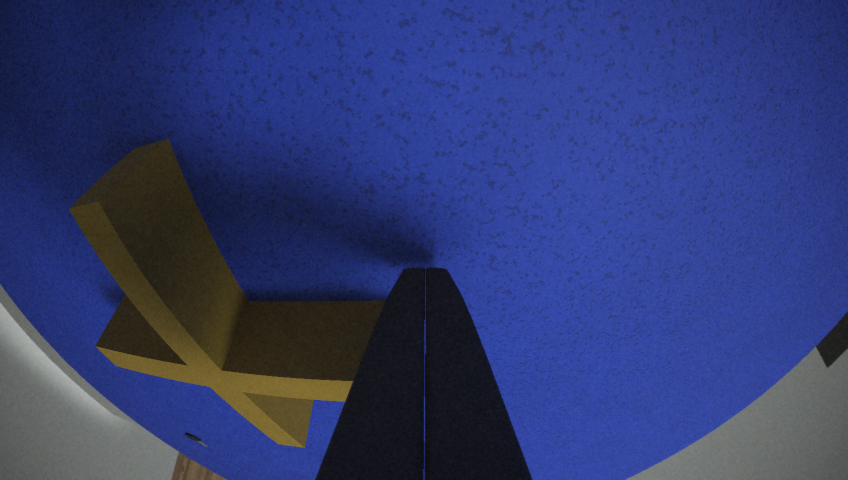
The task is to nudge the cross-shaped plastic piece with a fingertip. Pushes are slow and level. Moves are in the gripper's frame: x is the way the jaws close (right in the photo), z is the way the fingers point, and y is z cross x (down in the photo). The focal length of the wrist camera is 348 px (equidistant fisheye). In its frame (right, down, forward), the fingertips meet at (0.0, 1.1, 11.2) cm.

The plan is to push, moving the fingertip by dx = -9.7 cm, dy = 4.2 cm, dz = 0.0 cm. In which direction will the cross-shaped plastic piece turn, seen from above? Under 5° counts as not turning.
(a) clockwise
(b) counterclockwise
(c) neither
c

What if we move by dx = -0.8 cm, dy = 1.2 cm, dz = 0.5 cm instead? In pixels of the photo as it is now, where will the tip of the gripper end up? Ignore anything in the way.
(402, 288)

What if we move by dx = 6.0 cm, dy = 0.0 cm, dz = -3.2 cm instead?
(626, 348)
